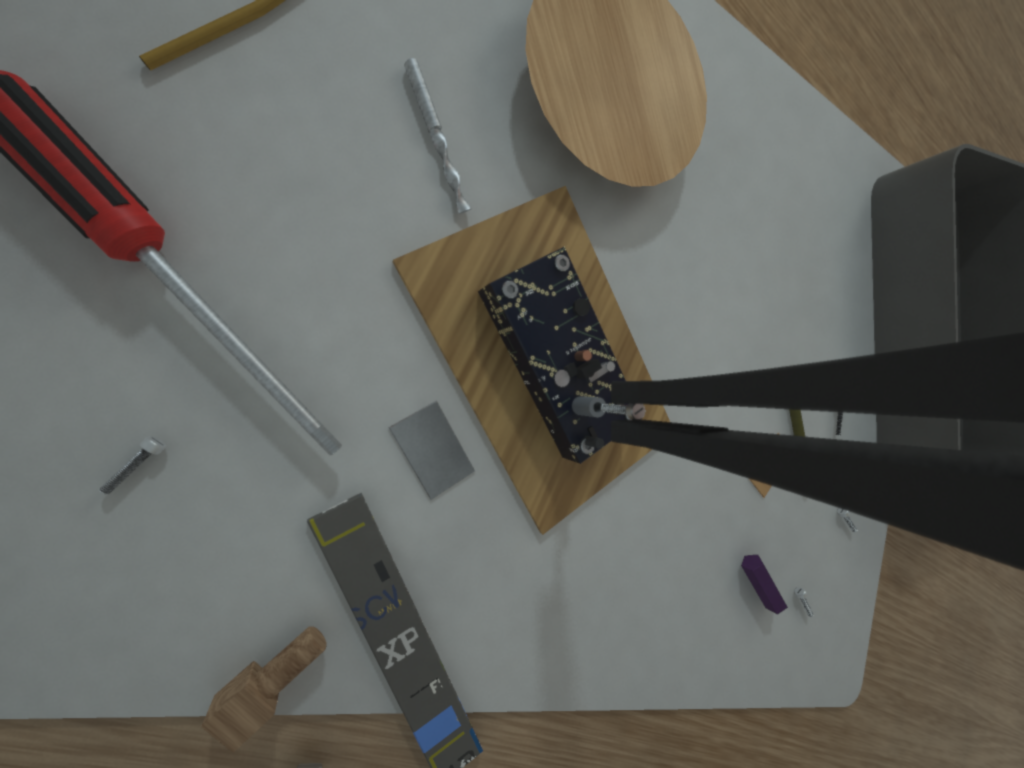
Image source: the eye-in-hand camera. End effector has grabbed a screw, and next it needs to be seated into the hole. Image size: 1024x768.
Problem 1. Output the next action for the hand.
It's lined up and straight, so push it straight in.
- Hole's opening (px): (597, 407)
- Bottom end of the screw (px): (604, 407)
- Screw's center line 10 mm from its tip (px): (621, 409)
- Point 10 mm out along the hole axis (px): (614, 408)
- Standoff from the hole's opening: 4 mm
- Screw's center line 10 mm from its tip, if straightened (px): (621, 409)
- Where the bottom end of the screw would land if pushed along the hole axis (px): (597, 407)
